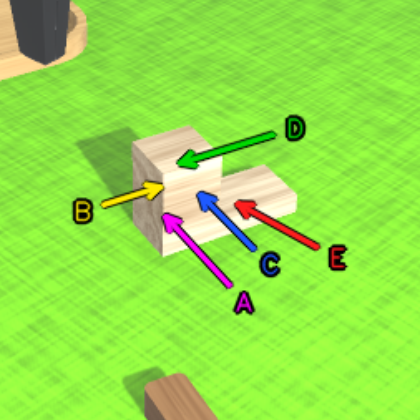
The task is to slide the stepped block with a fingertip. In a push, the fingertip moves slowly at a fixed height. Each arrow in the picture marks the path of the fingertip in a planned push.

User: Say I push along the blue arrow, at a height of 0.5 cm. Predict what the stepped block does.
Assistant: It slides, and turns counterclockwise by about 50° (seen from above).
